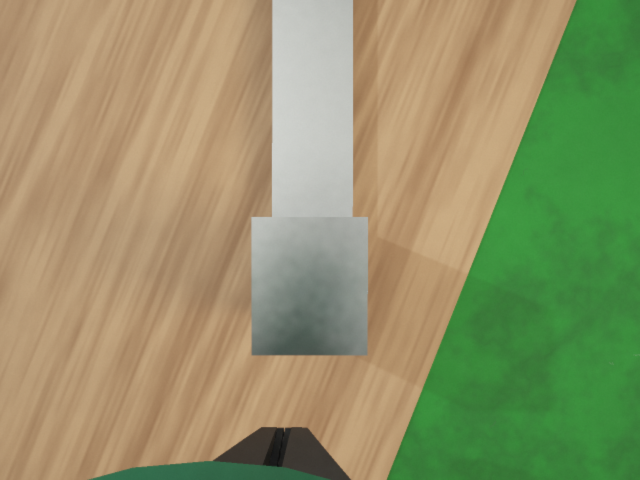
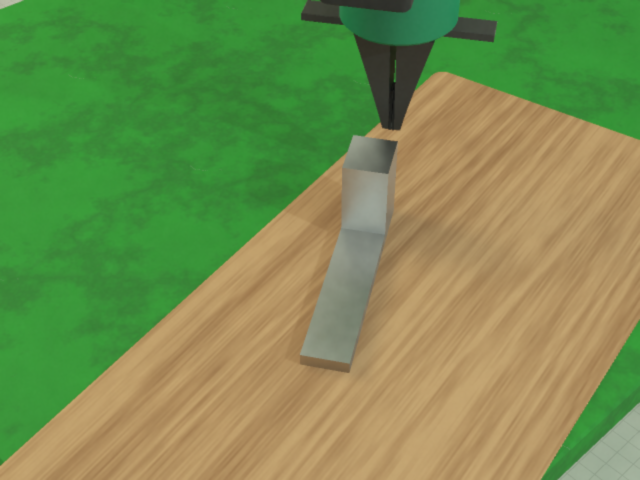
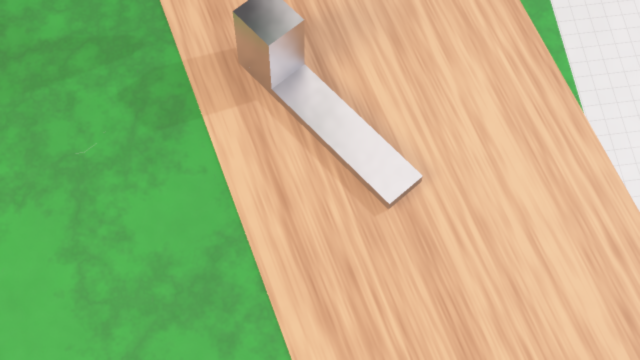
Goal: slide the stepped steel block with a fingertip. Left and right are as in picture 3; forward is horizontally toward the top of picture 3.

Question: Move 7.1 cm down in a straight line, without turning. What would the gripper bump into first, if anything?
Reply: The table
